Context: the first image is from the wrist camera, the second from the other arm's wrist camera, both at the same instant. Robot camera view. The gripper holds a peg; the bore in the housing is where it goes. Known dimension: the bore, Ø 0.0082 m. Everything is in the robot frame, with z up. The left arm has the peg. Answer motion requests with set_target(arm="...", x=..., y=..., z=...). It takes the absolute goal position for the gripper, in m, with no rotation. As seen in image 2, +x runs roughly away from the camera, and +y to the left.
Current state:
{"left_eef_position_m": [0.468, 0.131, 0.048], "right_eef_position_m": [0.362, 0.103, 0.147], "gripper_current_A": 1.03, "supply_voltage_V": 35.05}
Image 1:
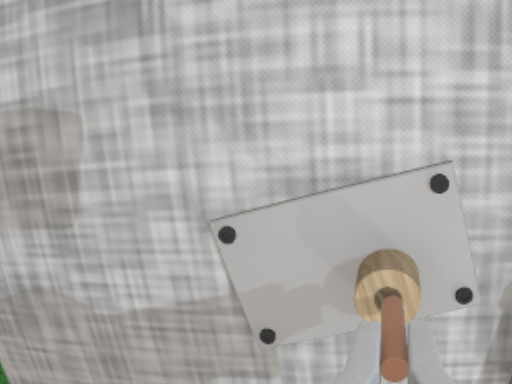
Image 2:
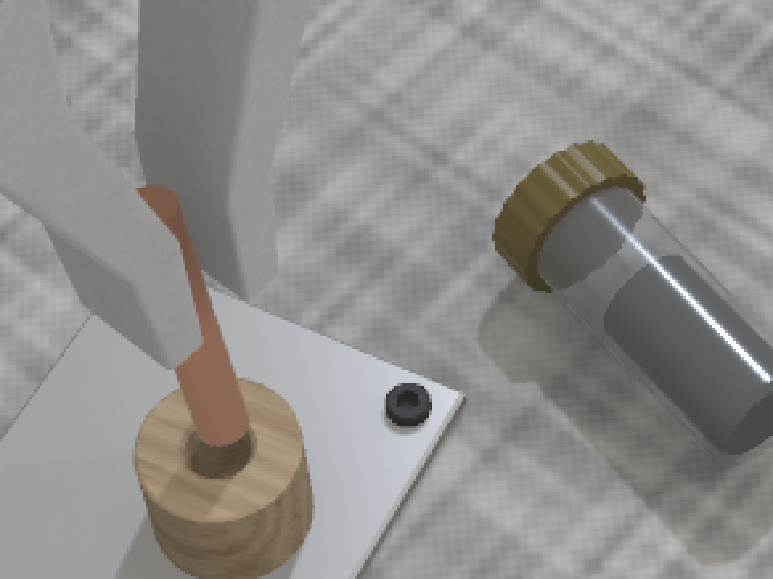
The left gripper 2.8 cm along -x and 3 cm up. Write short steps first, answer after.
Now at [0.468, 0.131, 0.048]
Move by [-0.028, 0.000, 0.030]
x: 0.468 - 0.028 = 0.440
y: 0.131 + 0.000 = 0.131
z: 0.048 + 0.030 = 0.078
Answer: set_target(arm="left", x=0.440, y=0.131, z=0.078)
